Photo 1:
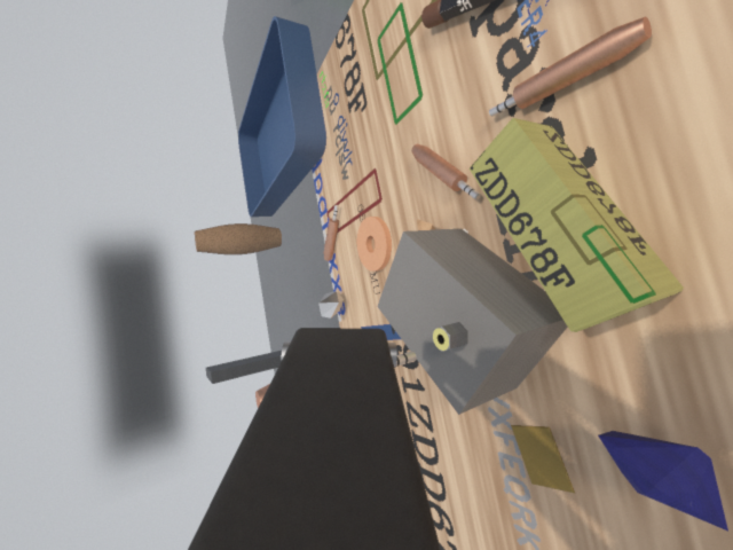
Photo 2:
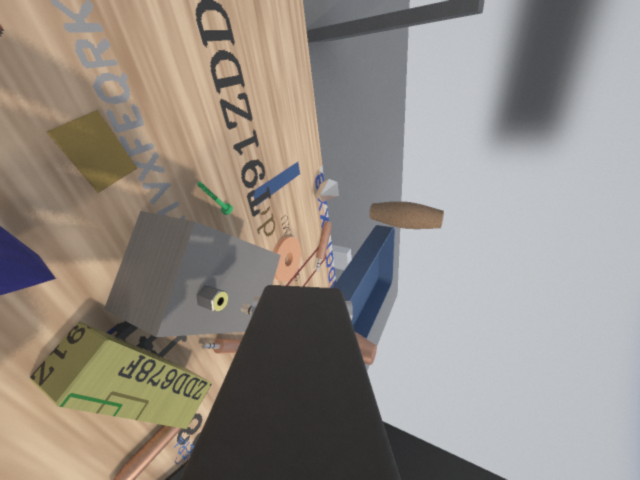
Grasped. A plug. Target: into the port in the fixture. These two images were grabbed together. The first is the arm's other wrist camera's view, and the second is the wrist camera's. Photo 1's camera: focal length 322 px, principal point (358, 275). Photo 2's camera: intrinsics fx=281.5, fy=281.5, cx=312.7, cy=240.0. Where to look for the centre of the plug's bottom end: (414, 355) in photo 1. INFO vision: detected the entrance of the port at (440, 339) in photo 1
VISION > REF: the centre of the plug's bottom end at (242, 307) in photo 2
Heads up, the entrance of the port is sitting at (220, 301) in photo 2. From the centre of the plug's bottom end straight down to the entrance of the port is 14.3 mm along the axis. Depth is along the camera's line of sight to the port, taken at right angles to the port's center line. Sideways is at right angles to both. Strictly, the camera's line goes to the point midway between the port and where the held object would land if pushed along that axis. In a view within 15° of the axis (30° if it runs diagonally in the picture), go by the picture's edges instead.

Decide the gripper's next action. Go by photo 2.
Shift the plug 0.9 mm down in the image and 2.8 mm away from the camera. Then slide it straight in.

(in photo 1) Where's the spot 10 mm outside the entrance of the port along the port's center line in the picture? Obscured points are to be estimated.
(420, 344)

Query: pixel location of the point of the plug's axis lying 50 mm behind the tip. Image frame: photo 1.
(273, 397)

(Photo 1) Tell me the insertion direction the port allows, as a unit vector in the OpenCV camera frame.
[0.86, -0.11, 0.50]

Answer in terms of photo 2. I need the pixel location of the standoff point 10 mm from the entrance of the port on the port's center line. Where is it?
(237, 307)

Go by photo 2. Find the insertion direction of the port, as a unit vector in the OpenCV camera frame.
[-0.87, -0.17, 0.46]

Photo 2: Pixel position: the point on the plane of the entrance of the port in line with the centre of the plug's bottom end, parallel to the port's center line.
(217, 297)

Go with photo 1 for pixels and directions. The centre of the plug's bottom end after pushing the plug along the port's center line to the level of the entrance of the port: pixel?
(443, 346)
